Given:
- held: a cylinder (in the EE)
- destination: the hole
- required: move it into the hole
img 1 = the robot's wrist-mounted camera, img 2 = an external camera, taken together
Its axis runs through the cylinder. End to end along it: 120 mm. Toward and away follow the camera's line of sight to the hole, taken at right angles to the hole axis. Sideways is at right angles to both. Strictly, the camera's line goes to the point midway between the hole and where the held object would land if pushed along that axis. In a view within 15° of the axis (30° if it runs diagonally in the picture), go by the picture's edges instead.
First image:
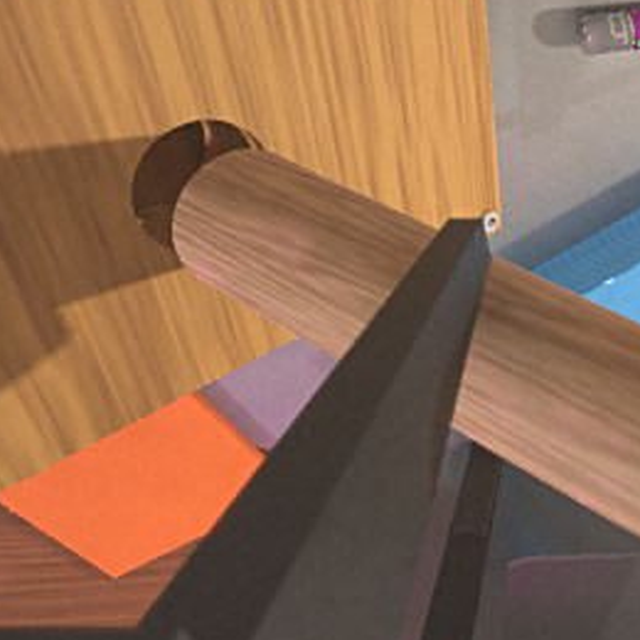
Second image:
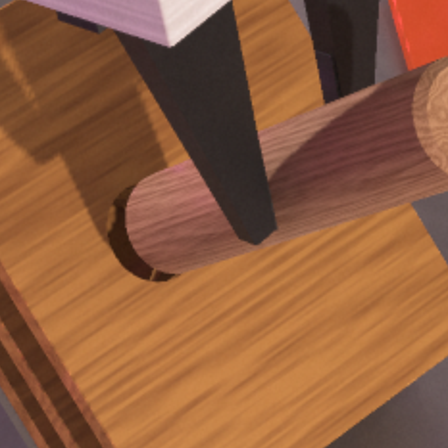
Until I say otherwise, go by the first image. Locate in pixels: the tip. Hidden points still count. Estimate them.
x=237, y=215
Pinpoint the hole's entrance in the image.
x=206, y=188
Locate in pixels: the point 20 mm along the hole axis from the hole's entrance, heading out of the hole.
x=270, y=226
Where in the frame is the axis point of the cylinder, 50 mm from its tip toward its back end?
x=435, y=318
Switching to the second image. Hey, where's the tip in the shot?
x=167, y=224
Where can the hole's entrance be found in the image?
x=153, y=231
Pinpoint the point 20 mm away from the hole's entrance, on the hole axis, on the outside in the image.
x=190, y=214
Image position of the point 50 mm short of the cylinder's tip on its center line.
x=277, y=184
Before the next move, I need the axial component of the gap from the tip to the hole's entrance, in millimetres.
10.2 mm
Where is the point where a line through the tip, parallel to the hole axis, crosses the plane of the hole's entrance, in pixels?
x=147, y=233
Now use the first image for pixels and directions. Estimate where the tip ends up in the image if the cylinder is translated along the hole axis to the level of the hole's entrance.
x=206, y=196
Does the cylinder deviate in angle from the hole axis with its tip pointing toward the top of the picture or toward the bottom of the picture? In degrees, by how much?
Down, 3°
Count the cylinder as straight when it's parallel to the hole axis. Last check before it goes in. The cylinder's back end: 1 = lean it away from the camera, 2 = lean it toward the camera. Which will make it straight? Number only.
2
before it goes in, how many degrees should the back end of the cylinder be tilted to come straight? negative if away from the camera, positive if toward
+2°
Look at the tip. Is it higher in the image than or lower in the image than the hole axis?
Lower
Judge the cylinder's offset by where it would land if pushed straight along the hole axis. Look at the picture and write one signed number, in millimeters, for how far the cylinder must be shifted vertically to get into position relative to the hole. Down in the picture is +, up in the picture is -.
-1.2 mm
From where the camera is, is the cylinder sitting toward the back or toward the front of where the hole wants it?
back
